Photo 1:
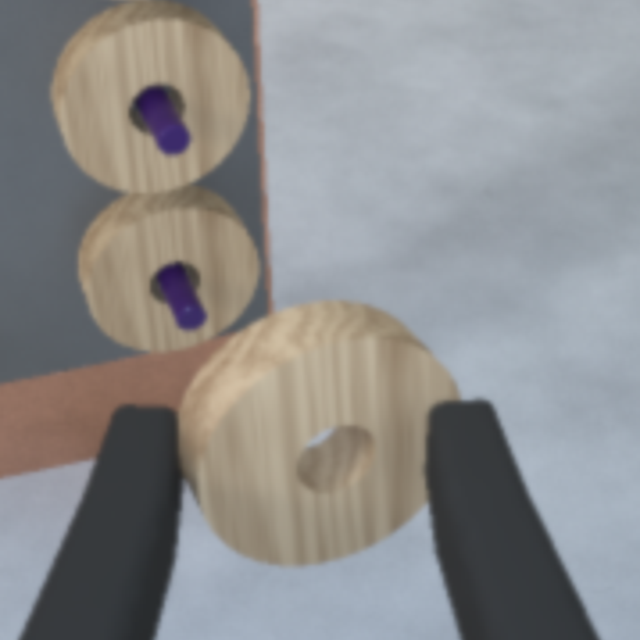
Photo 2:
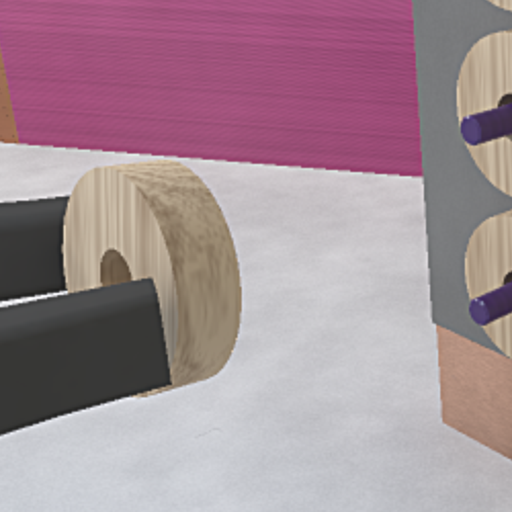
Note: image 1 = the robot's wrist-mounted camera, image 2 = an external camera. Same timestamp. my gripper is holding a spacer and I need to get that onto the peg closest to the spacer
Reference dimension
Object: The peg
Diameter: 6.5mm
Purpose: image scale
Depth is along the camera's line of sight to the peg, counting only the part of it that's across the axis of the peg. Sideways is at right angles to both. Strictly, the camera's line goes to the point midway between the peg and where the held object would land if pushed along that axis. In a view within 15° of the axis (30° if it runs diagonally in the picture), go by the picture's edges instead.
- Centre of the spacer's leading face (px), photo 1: (306,416)
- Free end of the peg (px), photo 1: (174,141)
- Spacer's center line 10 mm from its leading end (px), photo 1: (334,456)
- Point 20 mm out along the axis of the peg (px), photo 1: (206,197)
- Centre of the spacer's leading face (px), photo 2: (180,270)
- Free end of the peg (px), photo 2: (469,131)
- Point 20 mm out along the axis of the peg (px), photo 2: (392,153)
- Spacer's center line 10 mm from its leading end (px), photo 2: (121,282)
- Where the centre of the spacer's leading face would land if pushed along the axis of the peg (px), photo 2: (470,173)
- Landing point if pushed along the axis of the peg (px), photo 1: (178,184)

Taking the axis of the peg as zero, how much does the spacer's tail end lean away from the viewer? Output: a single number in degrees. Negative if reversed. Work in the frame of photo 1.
-7

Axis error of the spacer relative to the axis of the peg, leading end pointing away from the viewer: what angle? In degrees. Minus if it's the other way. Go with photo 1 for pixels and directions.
7

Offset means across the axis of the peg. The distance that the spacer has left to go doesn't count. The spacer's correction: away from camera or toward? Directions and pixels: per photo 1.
Toward the camera.

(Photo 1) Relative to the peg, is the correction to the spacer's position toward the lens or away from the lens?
Toward the lens

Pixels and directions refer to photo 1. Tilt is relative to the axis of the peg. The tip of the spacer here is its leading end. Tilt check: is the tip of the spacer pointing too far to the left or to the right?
left

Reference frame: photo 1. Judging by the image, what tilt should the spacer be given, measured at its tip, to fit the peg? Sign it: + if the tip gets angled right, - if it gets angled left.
3°
